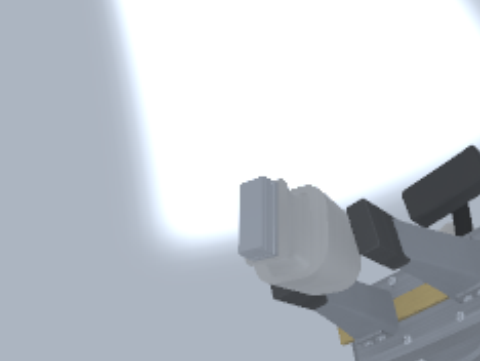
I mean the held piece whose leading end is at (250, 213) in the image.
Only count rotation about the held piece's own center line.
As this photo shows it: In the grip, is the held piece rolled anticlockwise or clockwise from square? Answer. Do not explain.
clockwise
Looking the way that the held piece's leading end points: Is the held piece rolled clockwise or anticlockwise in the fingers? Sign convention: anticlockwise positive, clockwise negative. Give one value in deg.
14
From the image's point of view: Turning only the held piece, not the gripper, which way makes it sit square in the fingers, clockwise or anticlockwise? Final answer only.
anticlockwise
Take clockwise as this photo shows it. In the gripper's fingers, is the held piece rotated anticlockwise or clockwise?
clockwise
